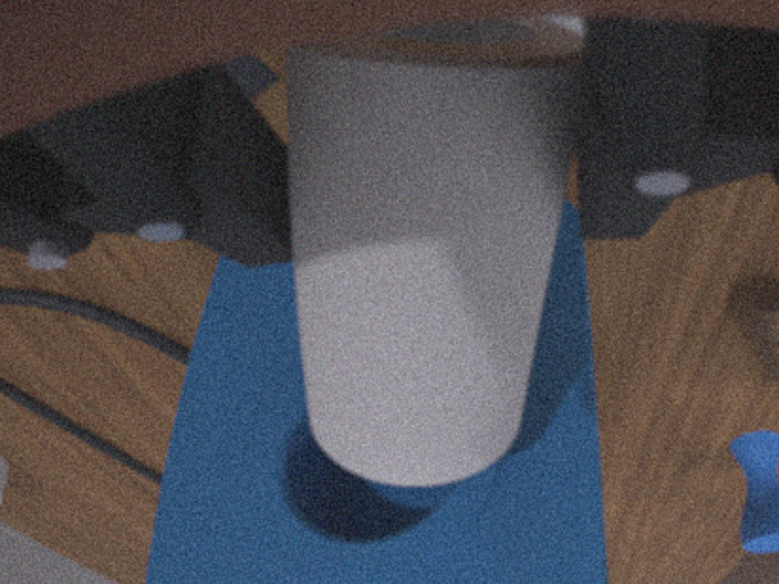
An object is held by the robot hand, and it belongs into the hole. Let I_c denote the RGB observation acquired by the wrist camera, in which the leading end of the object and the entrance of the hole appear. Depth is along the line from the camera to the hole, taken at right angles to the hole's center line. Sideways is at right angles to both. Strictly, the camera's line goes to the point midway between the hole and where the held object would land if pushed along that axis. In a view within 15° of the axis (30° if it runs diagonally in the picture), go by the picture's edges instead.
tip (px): x=415, y=404
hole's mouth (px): x=368, y=448
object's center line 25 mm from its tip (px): x=421, y=261
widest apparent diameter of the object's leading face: 210 px
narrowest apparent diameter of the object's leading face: 145 px
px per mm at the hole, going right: 5.8
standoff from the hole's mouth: 0.0150 m
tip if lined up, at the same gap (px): x=344, y=404

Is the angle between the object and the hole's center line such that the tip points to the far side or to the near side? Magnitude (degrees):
11 degrees to the near side

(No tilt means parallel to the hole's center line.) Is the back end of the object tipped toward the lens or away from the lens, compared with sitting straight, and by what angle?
Away from the lens, 11°

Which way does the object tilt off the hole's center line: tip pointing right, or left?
left

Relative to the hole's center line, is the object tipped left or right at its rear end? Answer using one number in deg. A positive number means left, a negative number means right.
-17

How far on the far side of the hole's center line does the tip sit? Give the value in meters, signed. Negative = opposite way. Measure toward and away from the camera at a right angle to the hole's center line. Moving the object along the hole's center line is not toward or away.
-0.0058

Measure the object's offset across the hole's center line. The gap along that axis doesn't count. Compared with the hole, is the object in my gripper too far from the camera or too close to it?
It's too close to the camera.

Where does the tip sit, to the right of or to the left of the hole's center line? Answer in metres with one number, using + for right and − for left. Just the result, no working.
0.0097

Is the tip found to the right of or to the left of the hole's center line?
right
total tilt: 20 degrees
